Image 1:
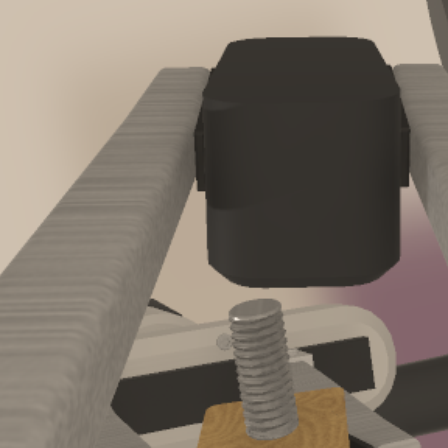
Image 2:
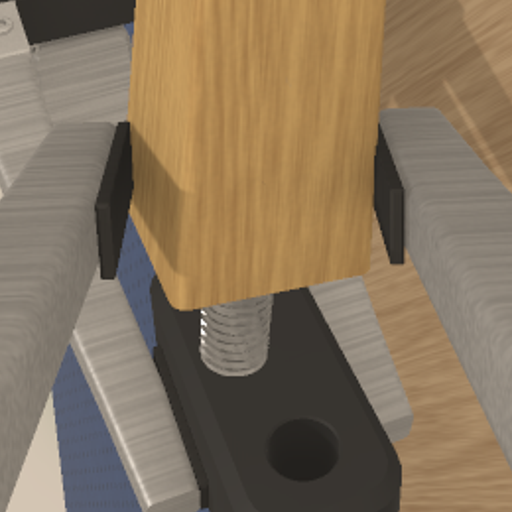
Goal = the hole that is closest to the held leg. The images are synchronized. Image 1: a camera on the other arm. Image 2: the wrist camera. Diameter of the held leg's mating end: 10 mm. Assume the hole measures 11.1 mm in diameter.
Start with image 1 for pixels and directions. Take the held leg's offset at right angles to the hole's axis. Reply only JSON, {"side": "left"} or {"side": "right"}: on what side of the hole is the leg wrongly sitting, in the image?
{"side": "left"}

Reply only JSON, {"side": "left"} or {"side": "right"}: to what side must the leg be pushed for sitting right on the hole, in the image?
{"side": "right"}

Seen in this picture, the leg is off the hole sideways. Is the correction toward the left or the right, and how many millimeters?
Toward the right, 8.9 mm

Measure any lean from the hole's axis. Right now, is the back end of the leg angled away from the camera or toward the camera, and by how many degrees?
Toward the camera, 6.1 degrees

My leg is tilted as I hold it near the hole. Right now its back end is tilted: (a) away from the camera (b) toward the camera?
b

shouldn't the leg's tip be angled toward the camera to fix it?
yes

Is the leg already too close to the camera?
Yes

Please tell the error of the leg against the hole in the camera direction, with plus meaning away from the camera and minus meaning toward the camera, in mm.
-4.5 mm

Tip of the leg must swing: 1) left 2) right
2
